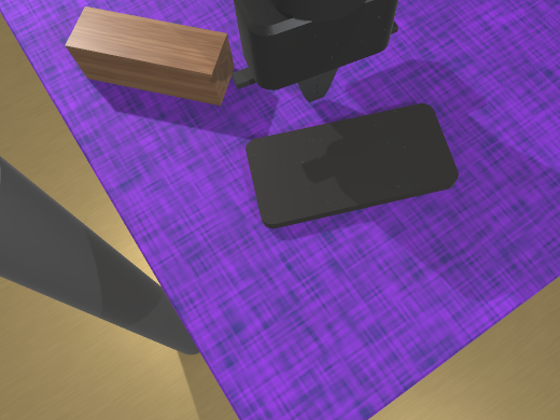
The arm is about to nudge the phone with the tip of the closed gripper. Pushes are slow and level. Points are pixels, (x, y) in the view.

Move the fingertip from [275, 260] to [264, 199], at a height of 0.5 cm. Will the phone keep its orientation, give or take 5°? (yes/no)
no
